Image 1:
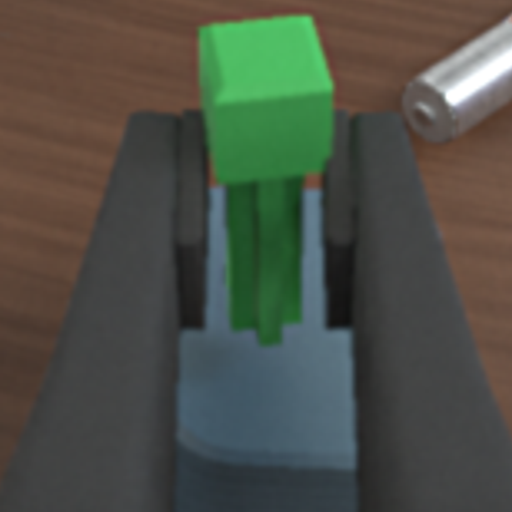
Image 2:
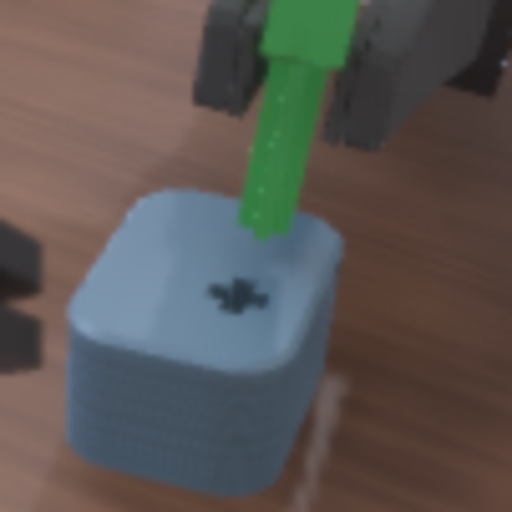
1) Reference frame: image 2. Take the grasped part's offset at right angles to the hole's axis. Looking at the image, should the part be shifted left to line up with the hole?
Yes

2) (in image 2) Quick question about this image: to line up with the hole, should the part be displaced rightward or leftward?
It should be displaced leftward.

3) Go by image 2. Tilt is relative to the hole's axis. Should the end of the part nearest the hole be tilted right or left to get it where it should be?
right

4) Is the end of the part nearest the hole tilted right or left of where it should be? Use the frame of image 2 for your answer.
left

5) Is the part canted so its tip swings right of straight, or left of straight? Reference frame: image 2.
Left

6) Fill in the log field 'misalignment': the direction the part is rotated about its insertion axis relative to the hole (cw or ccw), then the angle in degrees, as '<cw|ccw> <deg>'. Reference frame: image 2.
ccw 10

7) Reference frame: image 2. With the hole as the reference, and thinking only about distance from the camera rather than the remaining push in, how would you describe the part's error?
Further from the camera than the target

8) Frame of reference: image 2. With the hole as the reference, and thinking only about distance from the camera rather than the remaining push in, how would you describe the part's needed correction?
Closer to the camera

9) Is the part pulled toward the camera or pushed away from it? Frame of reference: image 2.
pushed

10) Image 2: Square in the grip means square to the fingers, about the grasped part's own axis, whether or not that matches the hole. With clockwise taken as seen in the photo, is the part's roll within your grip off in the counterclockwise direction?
Yes

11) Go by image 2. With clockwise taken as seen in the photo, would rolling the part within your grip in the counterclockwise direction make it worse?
Yes

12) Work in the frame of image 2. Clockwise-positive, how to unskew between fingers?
+10°
